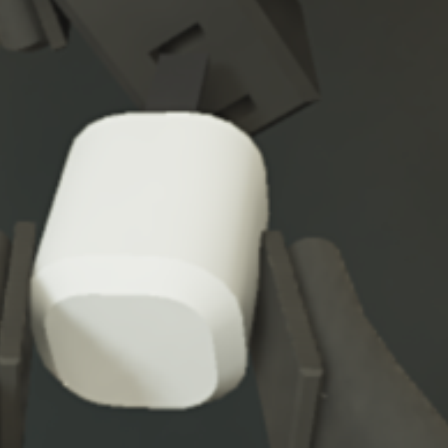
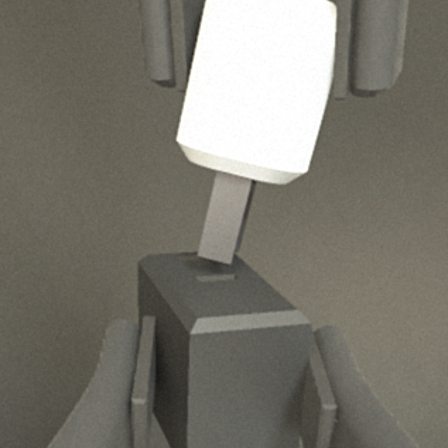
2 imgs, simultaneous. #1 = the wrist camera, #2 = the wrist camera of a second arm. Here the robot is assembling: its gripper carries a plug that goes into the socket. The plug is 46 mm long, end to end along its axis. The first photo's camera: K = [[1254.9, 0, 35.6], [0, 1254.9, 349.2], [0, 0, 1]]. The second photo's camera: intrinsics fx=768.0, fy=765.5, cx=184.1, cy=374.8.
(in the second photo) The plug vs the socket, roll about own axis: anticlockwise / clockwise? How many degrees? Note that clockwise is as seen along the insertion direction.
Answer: 26.4° clockwise

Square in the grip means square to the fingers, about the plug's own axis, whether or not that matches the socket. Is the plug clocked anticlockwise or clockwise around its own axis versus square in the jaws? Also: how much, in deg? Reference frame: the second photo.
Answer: 11.6° anticlockwise

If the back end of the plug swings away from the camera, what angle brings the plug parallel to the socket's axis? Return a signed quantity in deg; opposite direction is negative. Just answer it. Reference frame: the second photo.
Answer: -4.0

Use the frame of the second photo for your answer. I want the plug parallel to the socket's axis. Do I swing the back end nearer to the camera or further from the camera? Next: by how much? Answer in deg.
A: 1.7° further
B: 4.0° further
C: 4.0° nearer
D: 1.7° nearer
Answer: C

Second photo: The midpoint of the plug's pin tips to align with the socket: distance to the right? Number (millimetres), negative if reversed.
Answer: -2.1

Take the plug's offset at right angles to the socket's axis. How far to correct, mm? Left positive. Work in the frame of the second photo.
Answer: 2.1 mm

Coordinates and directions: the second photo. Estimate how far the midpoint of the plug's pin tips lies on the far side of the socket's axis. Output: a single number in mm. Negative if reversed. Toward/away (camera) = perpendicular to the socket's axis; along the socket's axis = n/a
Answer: +0.4

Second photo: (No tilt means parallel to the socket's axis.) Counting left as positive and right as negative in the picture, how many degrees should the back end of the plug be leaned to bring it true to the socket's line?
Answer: 11.2°

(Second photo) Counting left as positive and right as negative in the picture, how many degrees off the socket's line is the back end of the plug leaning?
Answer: -11.2°
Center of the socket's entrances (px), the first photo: (204, 81)
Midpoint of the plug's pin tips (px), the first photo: (190, 97)
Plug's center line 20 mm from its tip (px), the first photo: (167, 197)
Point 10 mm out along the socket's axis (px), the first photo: (207, 120)
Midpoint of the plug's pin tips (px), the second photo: (218, 254)
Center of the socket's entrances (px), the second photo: (207, 267)
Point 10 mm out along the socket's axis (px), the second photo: (209, 216)
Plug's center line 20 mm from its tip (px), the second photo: (244, 148)
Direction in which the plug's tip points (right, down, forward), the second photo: [-0.22, 0.90, 0.38]
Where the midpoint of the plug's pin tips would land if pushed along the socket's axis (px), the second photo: (218, 267)
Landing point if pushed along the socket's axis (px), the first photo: (189, 87)
